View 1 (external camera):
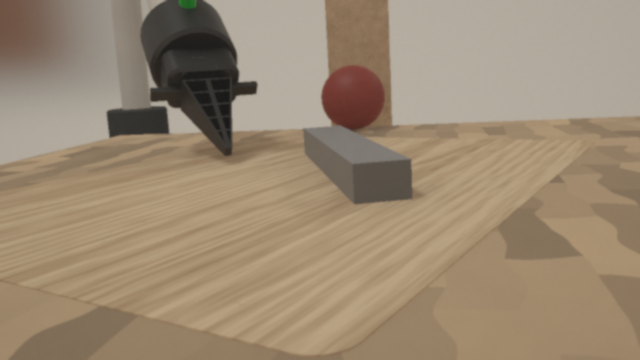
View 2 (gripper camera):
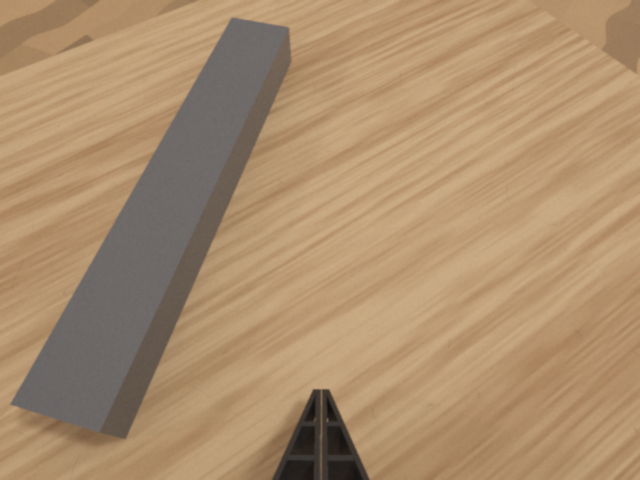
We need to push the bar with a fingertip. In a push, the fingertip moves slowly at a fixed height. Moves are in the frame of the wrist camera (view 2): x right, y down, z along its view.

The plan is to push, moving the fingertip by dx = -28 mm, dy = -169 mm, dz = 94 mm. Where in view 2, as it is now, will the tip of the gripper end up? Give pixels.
(267, 18)

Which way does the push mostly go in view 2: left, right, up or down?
up

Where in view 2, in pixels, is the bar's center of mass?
(189, 186)

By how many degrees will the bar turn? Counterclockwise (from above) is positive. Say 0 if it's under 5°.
9

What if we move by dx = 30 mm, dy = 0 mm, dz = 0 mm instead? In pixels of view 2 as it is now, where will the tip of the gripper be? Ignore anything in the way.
(413, 398)

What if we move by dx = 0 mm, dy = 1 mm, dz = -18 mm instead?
(321, 424)

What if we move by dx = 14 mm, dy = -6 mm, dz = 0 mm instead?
(363, 380)
